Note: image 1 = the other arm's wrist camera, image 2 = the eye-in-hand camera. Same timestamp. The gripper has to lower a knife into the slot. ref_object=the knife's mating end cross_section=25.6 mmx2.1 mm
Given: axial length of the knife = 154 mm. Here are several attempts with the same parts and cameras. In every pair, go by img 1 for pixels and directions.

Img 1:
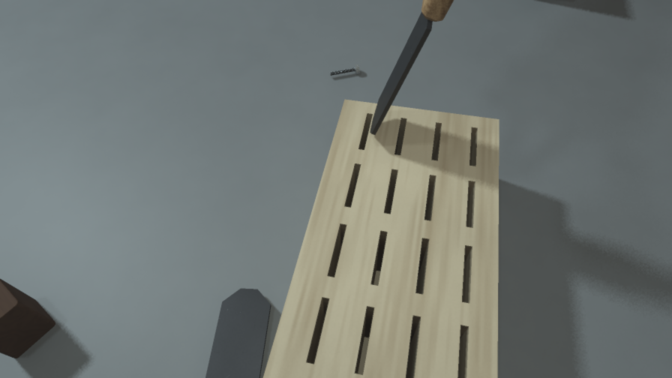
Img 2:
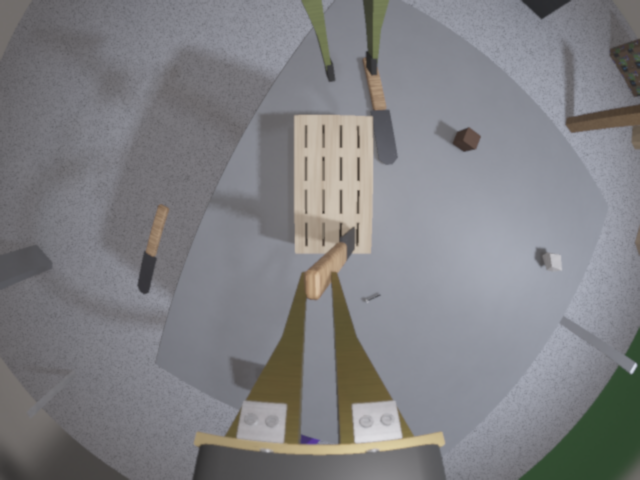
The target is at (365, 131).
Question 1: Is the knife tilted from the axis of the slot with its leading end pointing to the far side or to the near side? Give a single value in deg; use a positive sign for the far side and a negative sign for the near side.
2
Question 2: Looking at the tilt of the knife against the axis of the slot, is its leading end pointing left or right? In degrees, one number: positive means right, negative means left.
-17
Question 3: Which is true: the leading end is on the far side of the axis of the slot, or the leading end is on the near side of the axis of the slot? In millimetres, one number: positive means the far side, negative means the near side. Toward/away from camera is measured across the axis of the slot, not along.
2
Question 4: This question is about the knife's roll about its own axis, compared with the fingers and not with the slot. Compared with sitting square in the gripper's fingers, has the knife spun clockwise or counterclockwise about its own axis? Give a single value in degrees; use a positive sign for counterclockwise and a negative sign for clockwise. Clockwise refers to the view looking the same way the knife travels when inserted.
1
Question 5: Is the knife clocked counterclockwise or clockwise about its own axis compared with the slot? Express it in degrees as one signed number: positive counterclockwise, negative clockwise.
1
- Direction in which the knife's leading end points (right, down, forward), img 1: [-0.25, 0.51, 0.82]

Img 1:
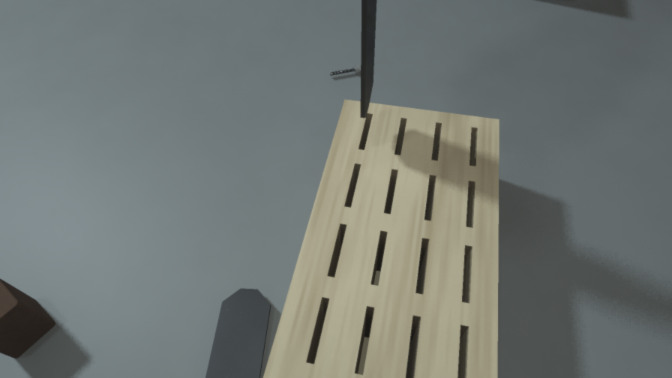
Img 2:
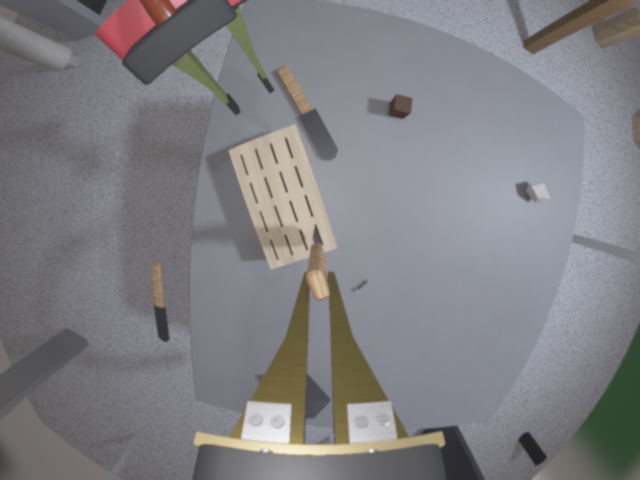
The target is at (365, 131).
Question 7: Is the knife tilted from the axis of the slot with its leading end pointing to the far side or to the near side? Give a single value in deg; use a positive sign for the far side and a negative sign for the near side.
0
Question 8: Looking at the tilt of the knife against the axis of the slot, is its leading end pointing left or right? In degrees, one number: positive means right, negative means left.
0
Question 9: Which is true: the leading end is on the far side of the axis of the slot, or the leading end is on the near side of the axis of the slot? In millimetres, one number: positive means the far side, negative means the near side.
0
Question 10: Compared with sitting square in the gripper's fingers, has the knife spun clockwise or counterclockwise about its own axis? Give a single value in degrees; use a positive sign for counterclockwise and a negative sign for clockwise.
19
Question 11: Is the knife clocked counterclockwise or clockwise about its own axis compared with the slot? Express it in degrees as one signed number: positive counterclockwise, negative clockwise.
0
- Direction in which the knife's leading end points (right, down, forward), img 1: [0.04, 0.57, 0.82]

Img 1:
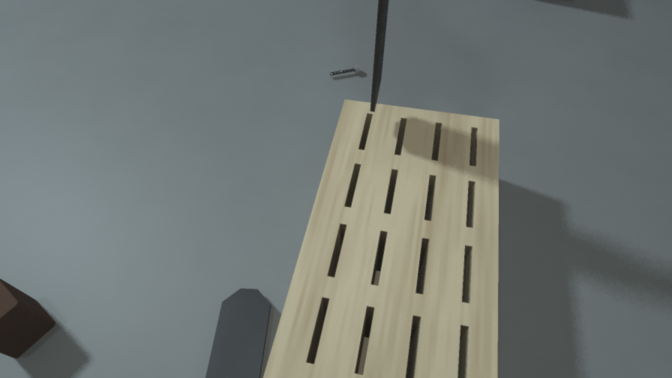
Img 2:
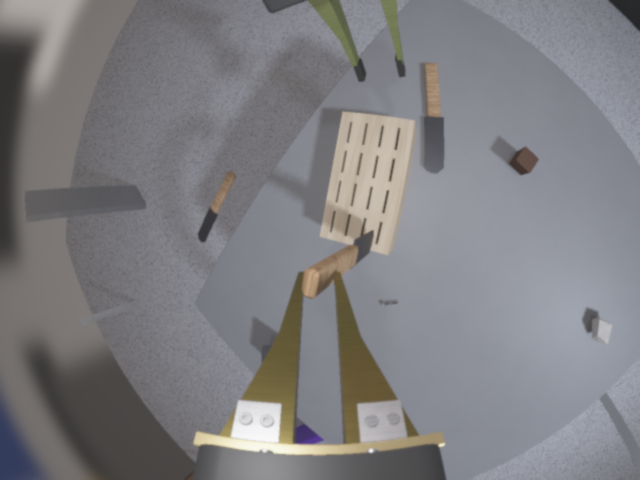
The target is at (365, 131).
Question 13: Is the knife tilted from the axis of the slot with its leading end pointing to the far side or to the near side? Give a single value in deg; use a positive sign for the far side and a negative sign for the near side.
-2
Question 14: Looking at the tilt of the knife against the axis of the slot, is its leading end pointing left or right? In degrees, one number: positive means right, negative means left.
-1
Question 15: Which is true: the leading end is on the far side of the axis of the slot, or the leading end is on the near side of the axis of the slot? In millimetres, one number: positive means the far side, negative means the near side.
7
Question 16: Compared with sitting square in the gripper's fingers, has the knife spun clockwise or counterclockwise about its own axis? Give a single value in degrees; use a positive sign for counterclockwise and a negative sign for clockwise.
-10
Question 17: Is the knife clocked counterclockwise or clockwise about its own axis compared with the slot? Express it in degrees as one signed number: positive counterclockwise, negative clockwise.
1
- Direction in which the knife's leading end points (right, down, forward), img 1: [0.01, 0.59, 0.81]

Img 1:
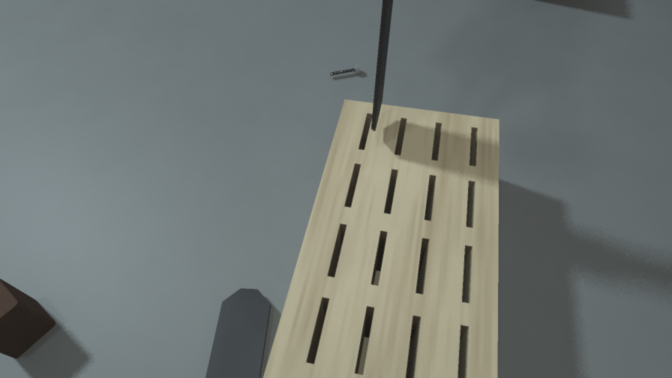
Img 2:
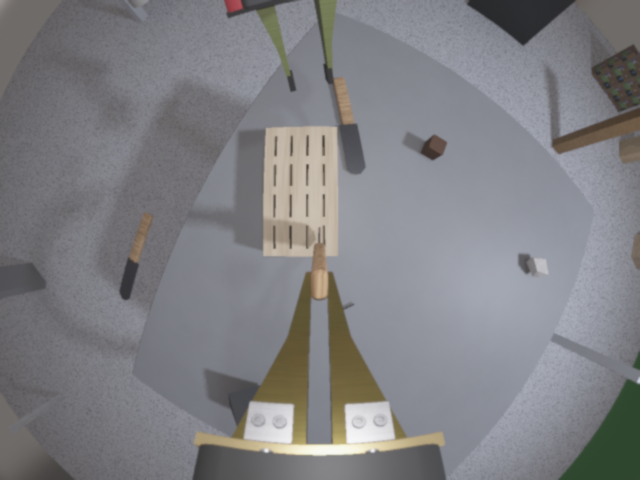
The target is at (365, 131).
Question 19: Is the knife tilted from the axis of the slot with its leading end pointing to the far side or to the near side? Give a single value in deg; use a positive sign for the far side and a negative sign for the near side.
-9
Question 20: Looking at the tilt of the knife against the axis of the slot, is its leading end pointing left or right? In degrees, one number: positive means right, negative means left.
-2
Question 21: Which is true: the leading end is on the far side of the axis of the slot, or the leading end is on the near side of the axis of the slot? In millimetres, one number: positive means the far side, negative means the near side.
-1
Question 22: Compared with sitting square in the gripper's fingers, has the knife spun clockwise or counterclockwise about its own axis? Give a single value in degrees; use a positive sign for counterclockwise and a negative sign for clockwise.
0
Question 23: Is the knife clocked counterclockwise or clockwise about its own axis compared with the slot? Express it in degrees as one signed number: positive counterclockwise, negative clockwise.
0
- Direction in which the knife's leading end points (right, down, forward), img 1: [-0.01, 0.69, 0.72]

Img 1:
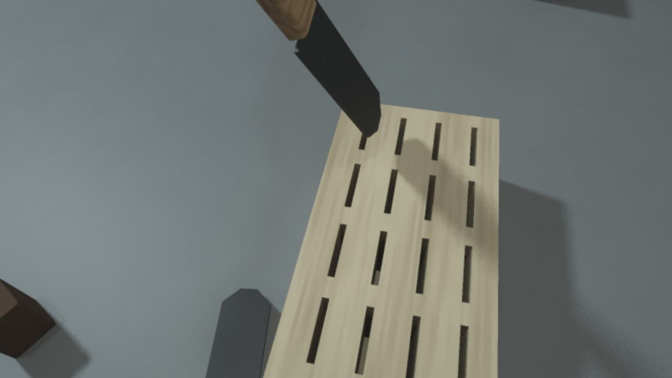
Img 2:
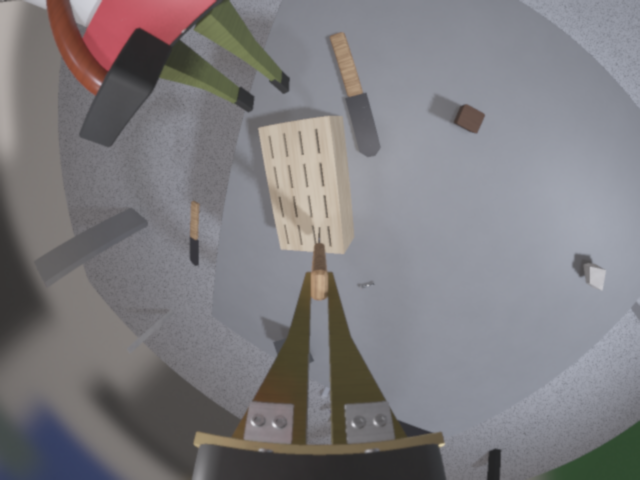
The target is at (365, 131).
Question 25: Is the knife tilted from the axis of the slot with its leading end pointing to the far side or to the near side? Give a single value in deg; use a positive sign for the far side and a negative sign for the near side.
12
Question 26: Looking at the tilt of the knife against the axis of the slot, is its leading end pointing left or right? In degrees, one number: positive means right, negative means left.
24
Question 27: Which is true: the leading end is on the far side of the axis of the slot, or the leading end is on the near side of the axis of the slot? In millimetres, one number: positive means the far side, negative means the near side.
-5
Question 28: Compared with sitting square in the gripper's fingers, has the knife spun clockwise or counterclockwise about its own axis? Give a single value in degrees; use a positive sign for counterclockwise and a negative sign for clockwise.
0
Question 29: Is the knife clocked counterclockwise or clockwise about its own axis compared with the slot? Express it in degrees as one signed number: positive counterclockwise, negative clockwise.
-4
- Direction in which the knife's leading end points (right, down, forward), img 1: [0.46, 0.38, 0.81]

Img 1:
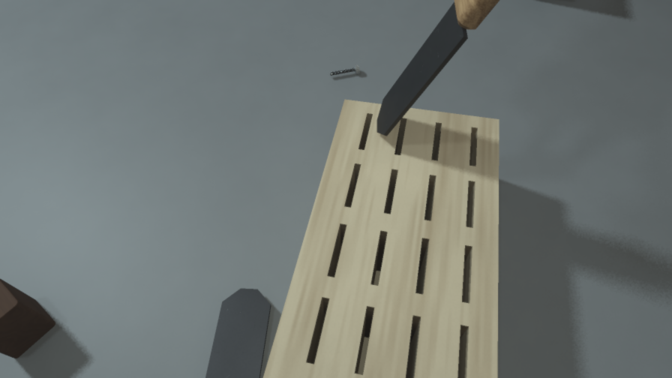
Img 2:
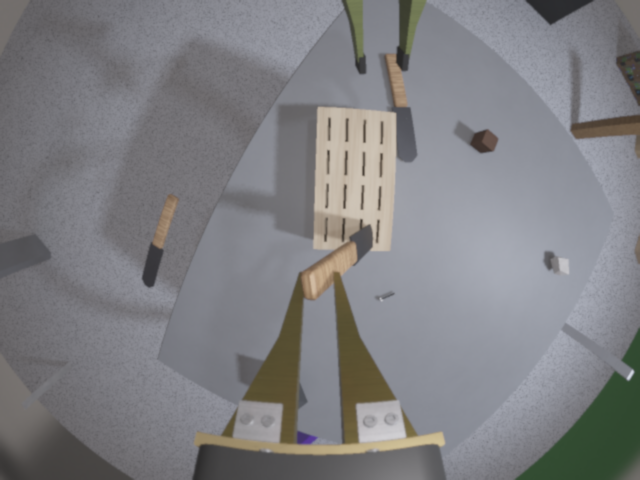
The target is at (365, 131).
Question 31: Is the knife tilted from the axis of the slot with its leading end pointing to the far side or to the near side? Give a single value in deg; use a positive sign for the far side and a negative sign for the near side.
0
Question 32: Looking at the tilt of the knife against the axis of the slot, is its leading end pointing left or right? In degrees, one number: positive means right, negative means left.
-25
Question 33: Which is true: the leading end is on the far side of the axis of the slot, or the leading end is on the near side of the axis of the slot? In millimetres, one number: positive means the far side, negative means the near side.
2
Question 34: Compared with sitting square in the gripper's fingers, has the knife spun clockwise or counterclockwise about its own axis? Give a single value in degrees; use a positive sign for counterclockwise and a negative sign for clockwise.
8
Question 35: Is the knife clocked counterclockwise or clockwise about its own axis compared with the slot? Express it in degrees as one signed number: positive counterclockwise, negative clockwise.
9
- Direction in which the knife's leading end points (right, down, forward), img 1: [-0.39, 0.49, 0.78]
